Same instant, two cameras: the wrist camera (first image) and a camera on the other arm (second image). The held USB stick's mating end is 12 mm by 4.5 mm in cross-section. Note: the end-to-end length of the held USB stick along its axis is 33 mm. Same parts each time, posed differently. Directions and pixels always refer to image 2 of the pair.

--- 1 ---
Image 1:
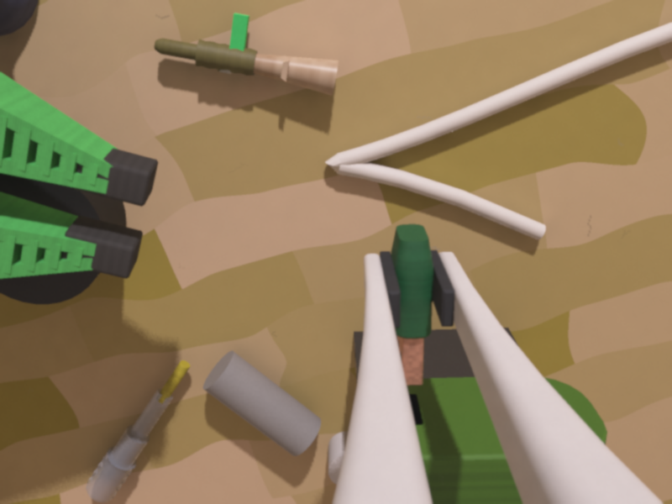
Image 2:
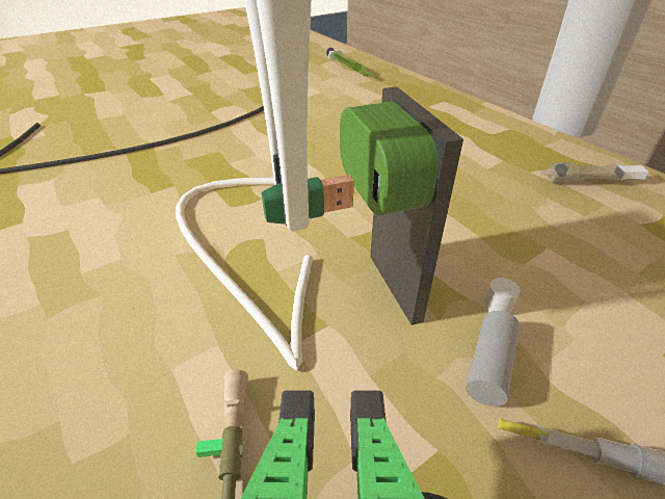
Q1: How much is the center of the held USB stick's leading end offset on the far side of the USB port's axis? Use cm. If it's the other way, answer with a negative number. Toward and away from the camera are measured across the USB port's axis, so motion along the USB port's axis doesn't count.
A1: 0.00

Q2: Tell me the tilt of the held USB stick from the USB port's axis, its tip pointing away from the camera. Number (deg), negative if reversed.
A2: 0

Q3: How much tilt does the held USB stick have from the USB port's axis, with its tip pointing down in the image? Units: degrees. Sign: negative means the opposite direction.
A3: 0

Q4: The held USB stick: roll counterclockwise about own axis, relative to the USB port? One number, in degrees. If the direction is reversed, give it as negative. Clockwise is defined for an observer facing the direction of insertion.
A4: 0

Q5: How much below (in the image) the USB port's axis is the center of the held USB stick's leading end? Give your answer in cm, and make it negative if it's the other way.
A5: 0.00

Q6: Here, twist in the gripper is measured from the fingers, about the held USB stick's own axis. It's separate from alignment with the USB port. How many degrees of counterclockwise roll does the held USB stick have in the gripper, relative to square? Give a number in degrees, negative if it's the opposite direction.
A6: 0
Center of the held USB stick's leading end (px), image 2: (351, 190)
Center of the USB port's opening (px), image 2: (375, 186)
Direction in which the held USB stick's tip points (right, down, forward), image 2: [0.95, -0.21, 0.24]

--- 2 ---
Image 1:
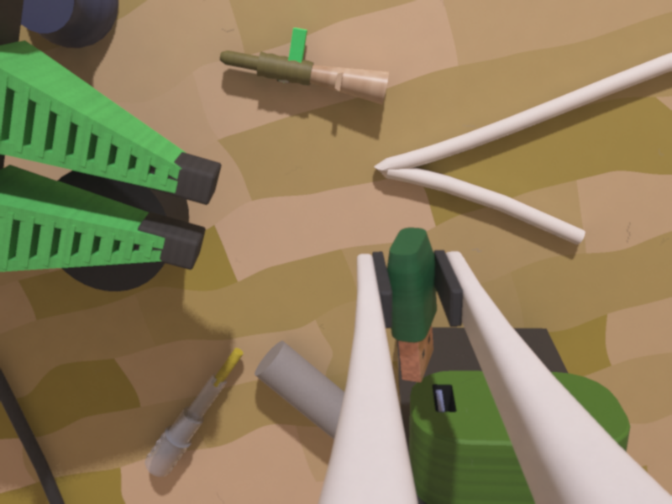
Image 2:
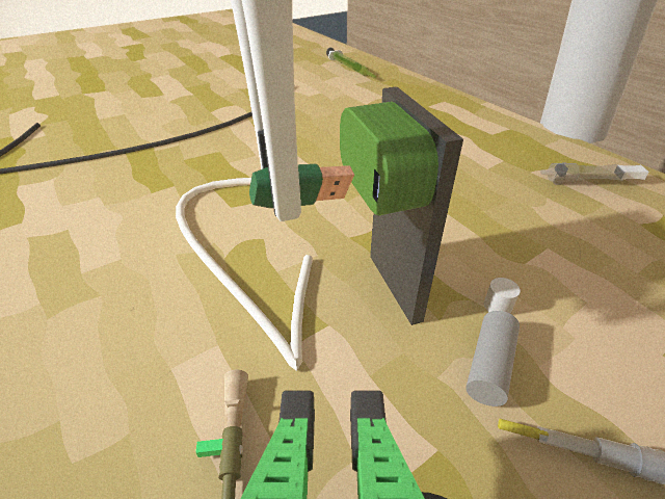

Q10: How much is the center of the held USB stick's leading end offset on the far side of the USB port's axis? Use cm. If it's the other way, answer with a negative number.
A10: -1.08

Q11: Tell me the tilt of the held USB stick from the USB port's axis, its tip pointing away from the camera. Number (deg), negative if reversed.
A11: 10

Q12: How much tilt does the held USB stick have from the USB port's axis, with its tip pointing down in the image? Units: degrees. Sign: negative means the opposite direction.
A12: 5

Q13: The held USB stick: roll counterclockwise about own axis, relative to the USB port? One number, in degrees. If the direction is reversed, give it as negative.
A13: -17

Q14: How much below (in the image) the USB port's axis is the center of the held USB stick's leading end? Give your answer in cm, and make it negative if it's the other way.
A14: -0.33

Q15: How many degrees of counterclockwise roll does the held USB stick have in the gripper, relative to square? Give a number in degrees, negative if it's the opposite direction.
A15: -21
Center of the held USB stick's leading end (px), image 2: (347, 182)
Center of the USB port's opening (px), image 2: (375, 186)
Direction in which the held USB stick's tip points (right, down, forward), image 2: [0.90, -0.13, 0.41]

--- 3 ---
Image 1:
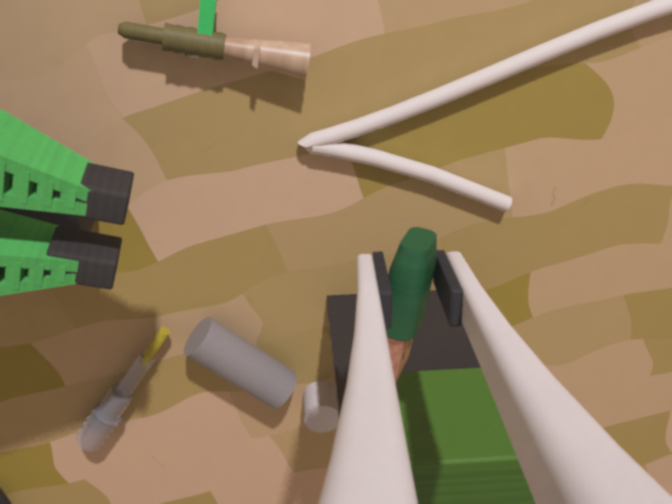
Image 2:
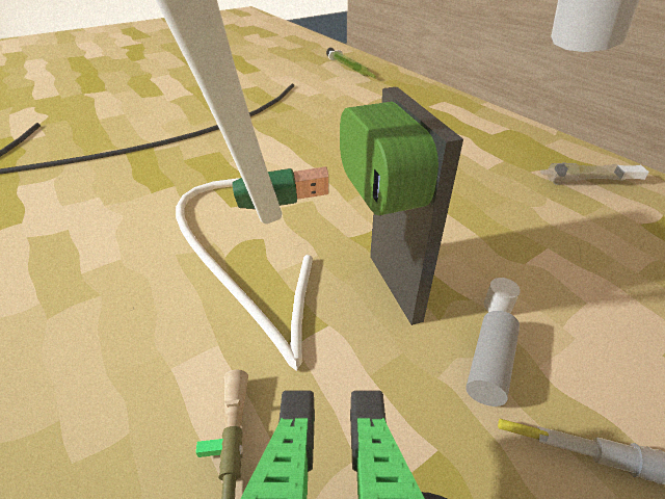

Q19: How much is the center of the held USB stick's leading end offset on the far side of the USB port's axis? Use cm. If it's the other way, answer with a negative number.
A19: -0.27

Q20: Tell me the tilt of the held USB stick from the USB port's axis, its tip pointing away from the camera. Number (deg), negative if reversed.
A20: -8

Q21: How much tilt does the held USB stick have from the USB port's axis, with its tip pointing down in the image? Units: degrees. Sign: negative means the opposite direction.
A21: 1

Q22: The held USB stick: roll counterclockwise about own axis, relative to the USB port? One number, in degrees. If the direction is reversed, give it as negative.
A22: -25

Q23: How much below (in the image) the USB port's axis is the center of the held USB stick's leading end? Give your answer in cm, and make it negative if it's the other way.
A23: -0.52

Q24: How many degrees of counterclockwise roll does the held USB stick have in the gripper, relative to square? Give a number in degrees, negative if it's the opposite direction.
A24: -22
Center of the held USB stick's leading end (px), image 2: (327, 180)
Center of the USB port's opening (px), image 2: (375, 186)
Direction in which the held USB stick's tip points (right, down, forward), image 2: [0.98, -0.17, 0.10]

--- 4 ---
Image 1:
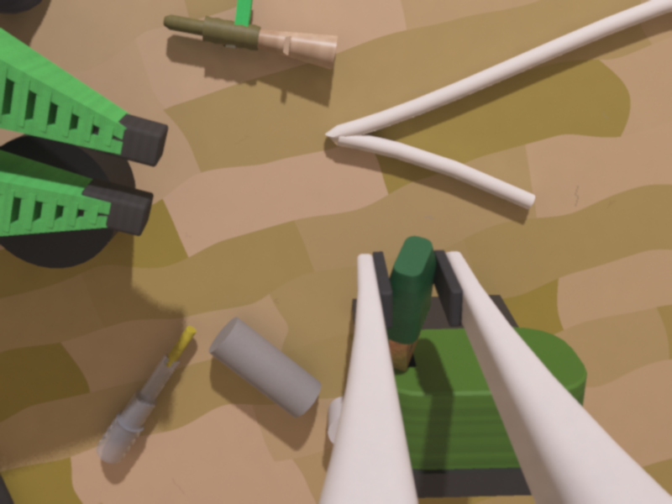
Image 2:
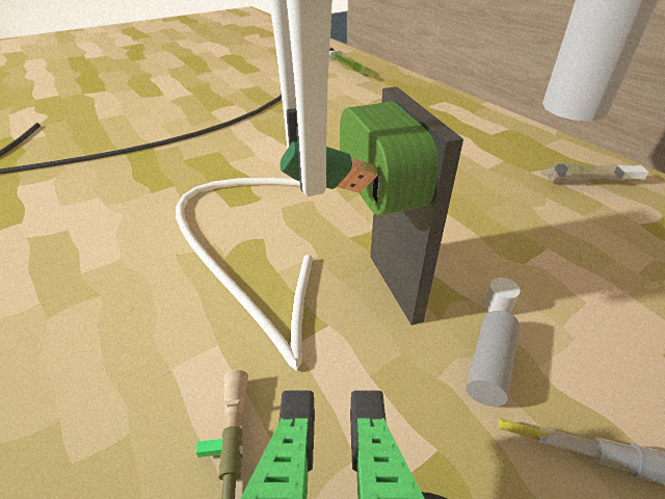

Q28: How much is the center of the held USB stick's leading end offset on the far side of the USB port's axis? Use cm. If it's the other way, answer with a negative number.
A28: -0.22

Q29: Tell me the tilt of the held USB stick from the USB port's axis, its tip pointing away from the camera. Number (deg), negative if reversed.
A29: 16

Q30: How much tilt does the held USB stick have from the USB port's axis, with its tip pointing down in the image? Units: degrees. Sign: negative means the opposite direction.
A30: 21

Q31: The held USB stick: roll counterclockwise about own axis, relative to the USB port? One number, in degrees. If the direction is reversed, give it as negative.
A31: -23

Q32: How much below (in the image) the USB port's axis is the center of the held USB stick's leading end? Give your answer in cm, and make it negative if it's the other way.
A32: -0.30

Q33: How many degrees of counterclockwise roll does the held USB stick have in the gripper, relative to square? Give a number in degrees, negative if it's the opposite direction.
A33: -23
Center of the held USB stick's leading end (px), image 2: (368, 179)
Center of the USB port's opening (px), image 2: (375, 186)
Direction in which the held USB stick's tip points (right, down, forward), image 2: [0.85, 0.14, 0.50]
